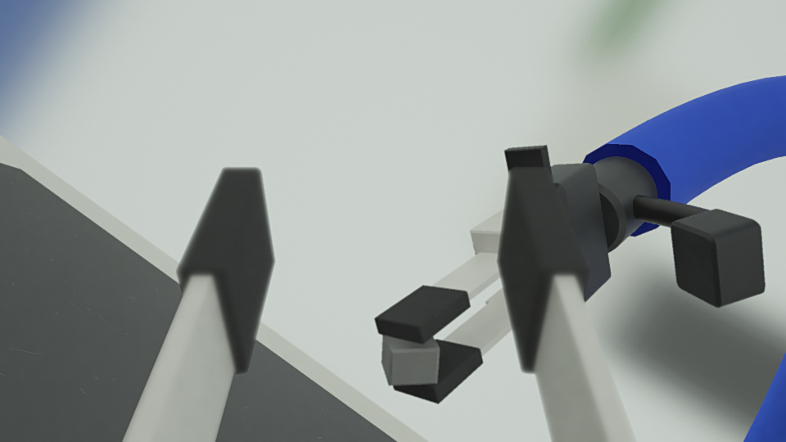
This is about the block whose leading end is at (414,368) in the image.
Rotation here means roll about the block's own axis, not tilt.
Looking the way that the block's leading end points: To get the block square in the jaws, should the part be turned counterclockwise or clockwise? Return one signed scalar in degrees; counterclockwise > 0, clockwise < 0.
-17
